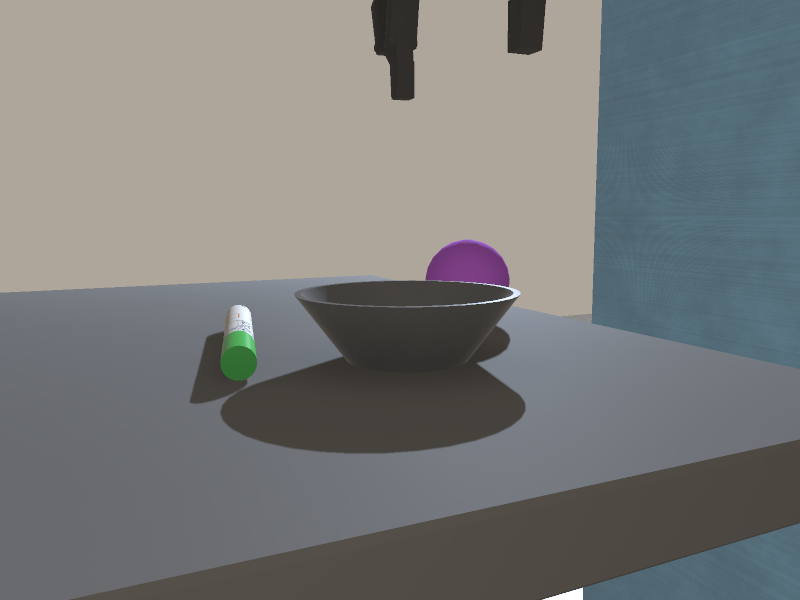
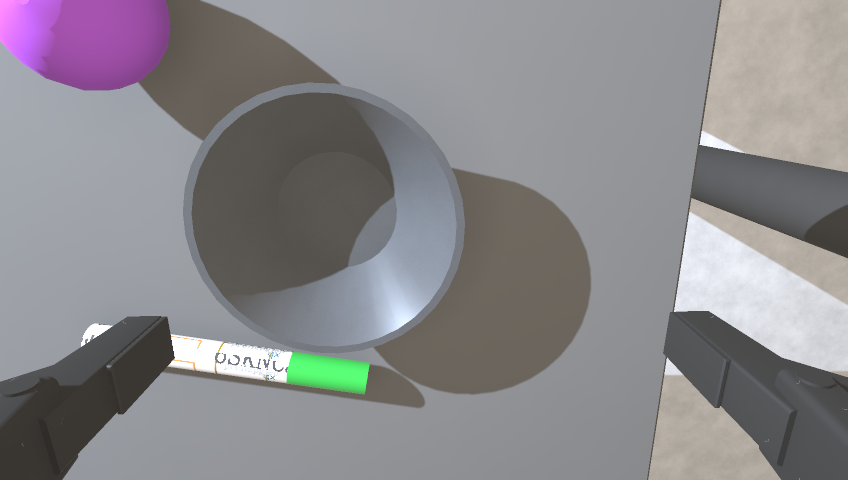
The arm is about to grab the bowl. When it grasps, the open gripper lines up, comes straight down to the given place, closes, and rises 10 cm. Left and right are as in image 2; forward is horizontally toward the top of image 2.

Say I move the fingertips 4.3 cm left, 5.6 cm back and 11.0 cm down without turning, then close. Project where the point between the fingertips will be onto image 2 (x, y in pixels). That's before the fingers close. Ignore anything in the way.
[327, 326]

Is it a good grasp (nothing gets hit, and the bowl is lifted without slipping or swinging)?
No.
